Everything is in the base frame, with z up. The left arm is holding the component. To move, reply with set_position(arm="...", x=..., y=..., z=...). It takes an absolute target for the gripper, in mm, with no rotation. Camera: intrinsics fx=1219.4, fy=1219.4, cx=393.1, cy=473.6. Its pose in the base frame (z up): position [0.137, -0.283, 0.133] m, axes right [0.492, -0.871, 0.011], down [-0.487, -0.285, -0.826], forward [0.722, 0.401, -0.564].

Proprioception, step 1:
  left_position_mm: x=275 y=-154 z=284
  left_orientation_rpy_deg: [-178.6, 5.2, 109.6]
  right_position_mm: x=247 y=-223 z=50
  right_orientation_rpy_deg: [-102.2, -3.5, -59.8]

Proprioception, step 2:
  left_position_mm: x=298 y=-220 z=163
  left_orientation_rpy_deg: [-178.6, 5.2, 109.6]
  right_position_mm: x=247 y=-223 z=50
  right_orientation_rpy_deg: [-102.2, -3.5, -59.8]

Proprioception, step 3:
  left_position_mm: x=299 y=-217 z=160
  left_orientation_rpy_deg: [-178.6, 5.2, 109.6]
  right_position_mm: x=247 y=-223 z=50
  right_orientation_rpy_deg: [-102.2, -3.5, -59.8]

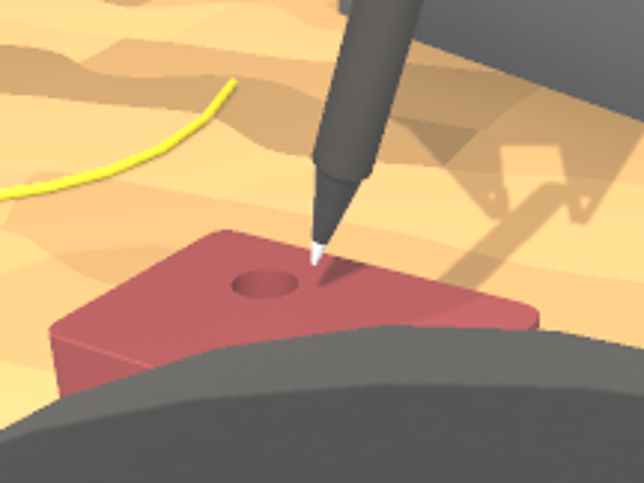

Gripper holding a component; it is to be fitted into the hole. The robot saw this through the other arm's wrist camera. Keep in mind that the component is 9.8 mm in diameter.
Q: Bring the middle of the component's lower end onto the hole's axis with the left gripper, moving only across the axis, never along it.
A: set_position(arm="left", x=300, y=-206, z=160)

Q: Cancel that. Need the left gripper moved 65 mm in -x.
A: set_position(arm="left", x=234, y=-217, z=160)

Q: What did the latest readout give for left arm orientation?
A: [-178.6, 5.2, 109.6]
